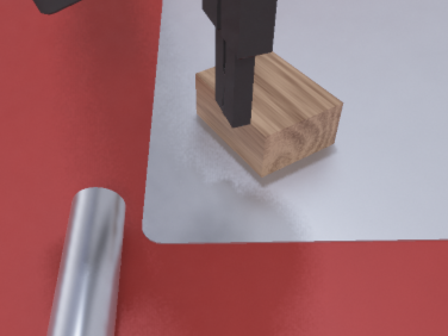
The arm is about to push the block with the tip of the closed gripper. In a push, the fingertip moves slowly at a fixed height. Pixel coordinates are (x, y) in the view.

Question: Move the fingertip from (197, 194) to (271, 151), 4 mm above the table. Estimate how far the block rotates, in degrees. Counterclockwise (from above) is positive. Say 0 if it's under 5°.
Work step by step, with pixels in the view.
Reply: In the view, it goes mostly right.
The center of mass is at (264, 108). Projected to the push's height, it's at (263, 122).
The push's line passes below the center of mass.
Pushing right, below the center of mass, turns it counterclockwise.
Answer: 17
